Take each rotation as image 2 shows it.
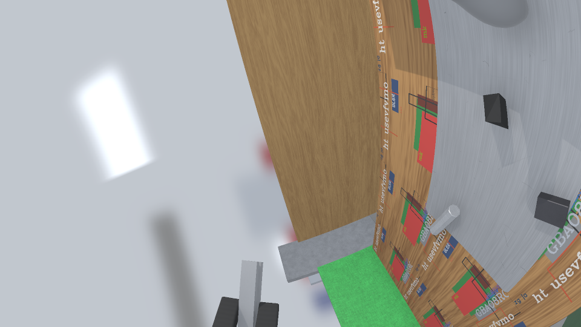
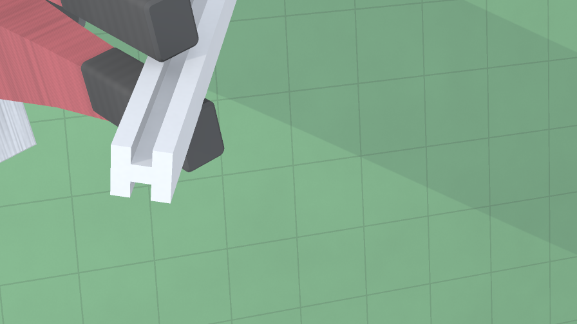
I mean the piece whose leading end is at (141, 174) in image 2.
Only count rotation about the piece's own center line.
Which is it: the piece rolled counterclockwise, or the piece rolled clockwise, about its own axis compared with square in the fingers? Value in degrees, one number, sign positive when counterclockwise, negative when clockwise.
-15
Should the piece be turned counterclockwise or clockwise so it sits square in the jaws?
Counterclockwise
